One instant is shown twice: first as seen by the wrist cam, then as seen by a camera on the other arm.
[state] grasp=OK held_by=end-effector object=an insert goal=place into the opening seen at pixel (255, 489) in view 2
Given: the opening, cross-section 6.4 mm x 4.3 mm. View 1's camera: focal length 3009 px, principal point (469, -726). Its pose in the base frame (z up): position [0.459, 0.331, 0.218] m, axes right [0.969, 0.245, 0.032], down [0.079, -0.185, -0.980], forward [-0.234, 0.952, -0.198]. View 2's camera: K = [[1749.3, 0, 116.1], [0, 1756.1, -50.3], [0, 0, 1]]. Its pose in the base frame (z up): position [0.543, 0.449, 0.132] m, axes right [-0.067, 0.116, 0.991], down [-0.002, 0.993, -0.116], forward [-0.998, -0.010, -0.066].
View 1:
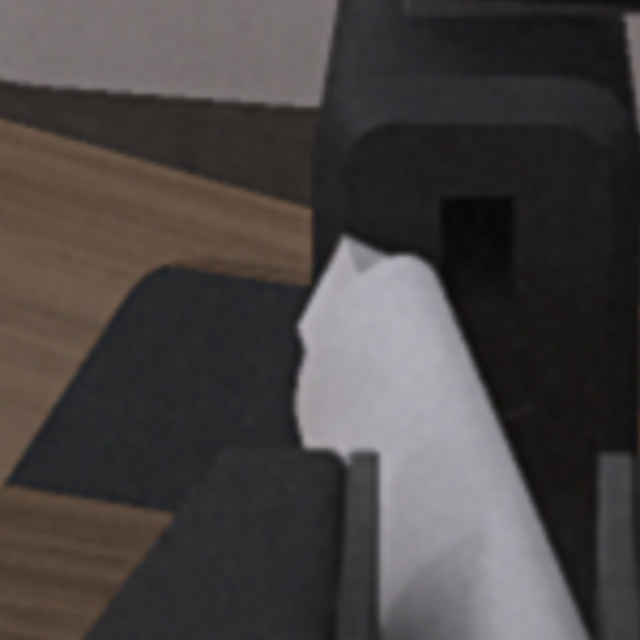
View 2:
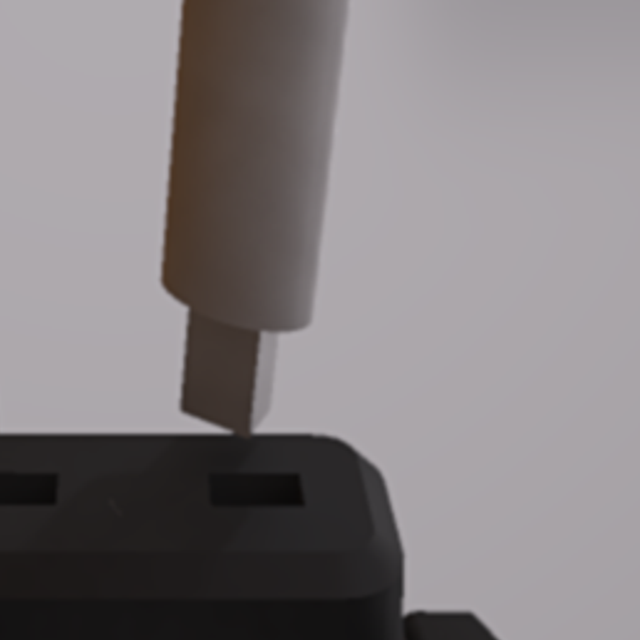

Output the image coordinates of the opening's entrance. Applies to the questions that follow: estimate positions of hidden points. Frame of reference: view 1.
(476, 250)
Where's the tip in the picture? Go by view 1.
(348, 292)
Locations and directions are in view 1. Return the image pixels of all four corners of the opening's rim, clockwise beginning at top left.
(439, 196), (515, 196), (514, 304), (438, 303)
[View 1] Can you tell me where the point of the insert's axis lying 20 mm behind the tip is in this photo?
(394, 430)
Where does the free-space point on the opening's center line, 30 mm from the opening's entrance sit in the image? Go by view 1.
(472, 502)
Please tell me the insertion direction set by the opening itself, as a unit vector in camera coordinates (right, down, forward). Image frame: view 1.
[0.01, -0.08, 1.00]
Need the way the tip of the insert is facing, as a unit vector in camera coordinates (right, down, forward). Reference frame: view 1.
[-0.15, -0.01, 0.99]
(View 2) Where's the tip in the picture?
(224, 412)
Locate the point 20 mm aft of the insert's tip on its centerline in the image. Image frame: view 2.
(248, 169)
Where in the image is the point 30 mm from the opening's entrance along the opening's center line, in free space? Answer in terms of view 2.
(261, 66)
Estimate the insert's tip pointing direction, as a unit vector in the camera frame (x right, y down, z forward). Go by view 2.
[-0.06, 0.92, 0.38]
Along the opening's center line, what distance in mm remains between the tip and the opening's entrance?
1.8 mm
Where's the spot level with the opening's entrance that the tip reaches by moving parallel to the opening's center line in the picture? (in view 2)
(224, 436)
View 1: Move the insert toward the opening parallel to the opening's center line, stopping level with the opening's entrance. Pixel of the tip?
(350, 279)
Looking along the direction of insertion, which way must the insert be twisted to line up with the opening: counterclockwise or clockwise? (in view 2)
counterclockwise
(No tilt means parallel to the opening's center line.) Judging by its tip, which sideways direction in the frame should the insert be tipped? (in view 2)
Right
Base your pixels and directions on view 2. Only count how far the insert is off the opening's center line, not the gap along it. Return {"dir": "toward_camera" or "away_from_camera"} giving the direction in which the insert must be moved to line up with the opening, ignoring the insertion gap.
{"dir": "toward_camera"}
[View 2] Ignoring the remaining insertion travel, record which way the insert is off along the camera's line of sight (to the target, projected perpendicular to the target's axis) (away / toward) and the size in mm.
Away, 7.1 mm
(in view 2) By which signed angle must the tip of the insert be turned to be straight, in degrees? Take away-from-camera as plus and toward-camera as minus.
-9°
